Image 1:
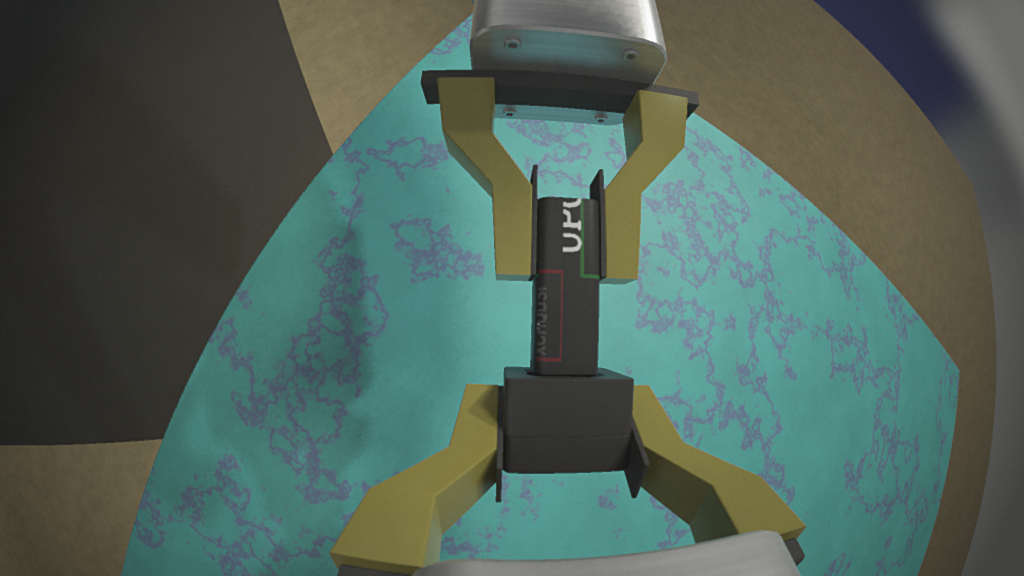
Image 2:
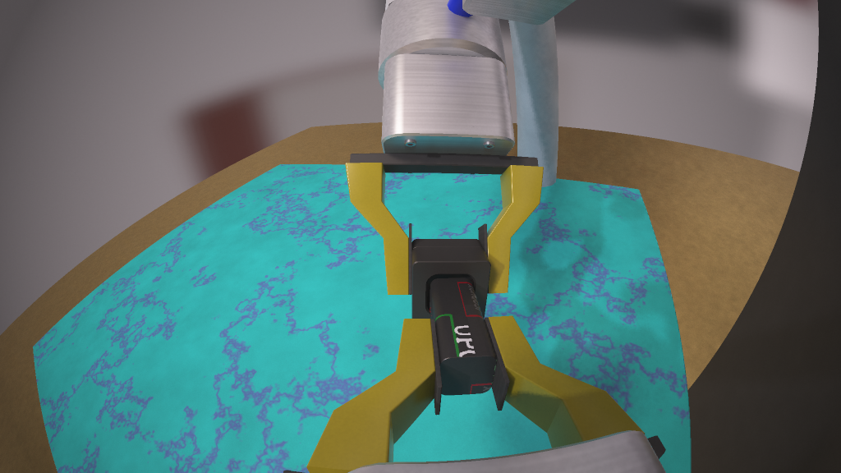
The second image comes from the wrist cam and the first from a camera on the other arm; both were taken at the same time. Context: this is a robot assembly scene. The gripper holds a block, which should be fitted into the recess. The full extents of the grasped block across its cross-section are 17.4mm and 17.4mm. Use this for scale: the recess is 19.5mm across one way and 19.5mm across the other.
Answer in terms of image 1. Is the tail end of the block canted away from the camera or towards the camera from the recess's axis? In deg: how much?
0°
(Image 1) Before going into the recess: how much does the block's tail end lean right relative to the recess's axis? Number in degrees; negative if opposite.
0
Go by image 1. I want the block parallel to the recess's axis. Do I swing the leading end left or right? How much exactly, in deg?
0°
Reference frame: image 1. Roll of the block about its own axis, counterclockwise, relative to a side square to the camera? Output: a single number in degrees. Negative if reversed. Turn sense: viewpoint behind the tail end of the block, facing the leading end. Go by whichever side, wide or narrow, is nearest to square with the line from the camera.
9
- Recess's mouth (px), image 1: [562, 372]
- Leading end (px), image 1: [562, 371]
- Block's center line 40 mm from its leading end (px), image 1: [565, 230]
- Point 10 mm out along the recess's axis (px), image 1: [563, 336]
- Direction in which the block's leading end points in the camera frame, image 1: [-0.03, 0.99, -0.11]
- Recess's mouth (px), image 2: [450, 295]
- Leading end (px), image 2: [450, 295]
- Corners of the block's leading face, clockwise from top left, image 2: [430, 278], [472, 277], [468, 312], [429, 312]
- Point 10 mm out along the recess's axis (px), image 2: [453, 309]
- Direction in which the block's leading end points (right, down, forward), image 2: [-0.03, -0.38, 0.93]
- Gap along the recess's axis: 0.1 mm
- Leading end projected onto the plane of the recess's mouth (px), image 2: [450, 295]
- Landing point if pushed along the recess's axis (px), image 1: [562, 372]
